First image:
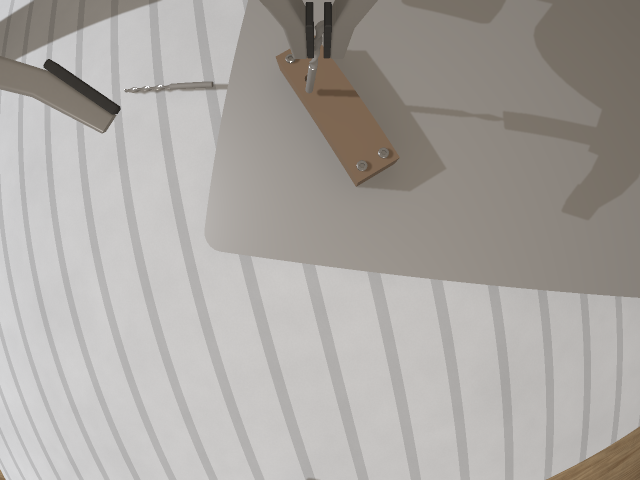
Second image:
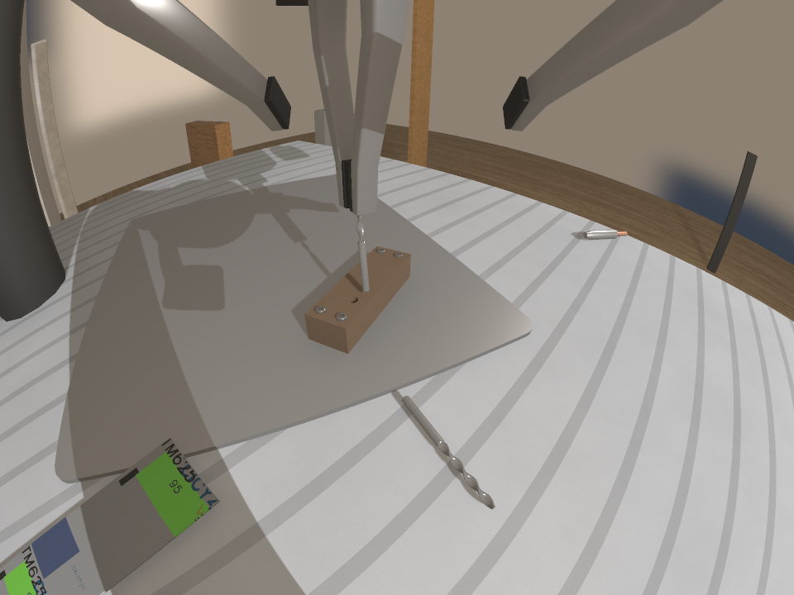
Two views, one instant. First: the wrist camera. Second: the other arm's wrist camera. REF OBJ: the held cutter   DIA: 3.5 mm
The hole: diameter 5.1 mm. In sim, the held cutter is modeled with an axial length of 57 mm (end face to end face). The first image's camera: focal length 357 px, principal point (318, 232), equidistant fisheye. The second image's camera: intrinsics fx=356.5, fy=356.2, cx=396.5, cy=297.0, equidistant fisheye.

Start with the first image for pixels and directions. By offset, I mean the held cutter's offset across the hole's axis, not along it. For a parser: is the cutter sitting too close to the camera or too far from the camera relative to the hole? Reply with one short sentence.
It is too close to the camera.

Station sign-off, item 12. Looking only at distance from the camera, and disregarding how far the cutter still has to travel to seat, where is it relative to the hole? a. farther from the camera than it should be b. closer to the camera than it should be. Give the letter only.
b

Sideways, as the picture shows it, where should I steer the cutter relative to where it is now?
Further right

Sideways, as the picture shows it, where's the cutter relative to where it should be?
Too far left

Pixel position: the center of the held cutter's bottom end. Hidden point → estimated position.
(309, 90)

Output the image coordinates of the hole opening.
(310, 78)

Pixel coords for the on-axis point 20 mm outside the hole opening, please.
(306, 59)

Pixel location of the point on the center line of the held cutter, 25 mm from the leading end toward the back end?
(313, 66)

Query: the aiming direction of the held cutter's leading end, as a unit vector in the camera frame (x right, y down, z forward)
[-0.09, 0.00, 1.00]

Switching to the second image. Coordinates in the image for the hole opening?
(353, 299)

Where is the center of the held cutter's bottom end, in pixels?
(366, 290)

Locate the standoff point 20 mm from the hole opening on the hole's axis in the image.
(351, 264)

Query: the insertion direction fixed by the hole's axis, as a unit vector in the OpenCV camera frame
[-0.03, 0.81, 0.59]

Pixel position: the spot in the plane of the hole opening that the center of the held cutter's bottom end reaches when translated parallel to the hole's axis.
(366, 295)

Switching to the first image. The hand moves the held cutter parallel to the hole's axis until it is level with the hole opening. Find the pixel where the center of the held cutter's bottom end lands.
(309, 92)

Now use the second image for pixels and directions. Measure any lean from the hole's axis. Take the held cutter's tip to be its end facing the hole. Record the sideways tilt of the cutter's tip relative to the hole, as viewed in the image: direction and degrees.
Right, 3°

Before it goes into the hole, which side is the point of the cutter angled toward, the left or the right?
It's angled toward the right.
